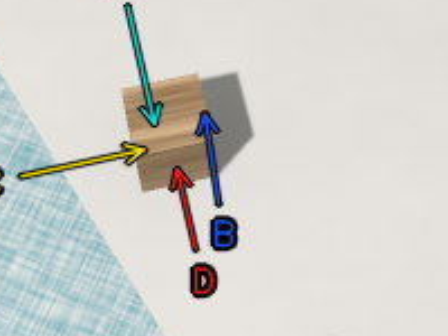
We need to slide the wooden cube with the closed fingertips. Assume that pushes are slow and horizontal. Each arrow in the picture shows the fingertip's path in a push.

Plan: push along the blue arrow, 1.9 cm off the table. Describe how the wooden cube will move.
It slides, and turns counterclockwise by about 25° (seen from above).

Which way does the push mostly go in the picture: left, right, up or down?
up

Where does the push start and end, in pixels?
From (218, 204) to (204, 114)
